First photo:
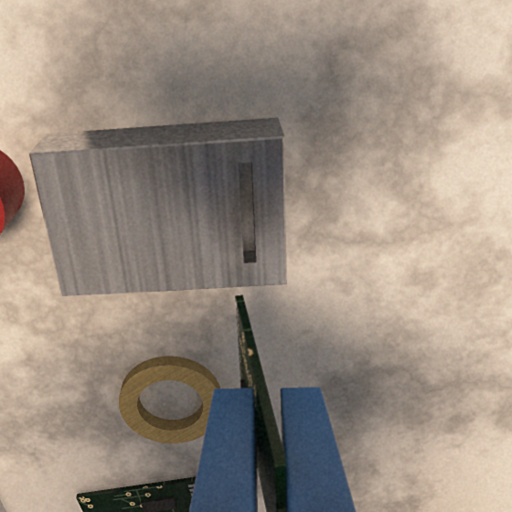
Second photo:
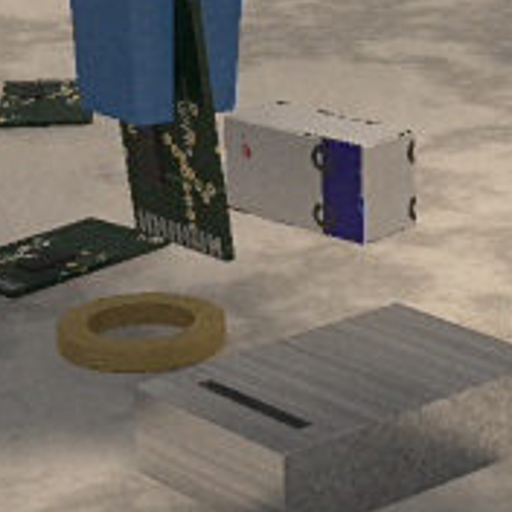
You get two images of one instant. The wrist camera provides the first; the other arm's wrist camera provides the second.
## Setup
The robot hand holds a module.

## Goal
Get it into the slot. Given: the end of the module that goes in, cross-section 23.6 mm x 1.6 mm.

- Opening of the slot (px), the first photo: (247, 214)
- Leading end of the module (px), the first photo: (241, 341)
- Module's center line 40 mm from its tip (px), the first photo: (279, 509)
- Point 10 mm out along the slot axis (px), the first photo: (249, 235)
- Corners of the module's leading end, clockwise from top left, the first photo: (234, 295), (242, 294), (247, 384), (240, 385)
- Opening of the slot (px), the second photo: (253, 403)
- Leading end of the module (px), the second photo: (184, 245)
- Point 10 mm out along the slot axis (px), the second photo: (250, 342)
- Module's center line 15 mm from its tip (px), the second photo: (171, 154)
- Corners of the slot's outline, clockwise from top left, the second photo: (195, 384), (211, 379), (313, 424), (298, 429)
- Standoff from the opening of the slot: 20 mm
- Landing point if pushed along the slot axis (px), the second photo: (190, 364)
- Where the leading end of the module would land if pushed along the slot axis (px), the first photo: (238, 290)
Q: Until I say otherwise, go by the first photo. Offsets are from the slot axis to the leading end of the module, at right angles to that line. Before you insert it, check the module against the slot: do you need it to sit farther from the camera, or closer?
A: Closer
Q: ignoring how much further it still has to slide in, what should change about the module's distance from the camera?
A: make it closer
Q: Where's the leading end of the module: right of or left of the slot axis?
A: Left
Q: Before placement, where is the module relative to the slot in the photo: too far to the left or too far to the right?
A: It's too far to the left.
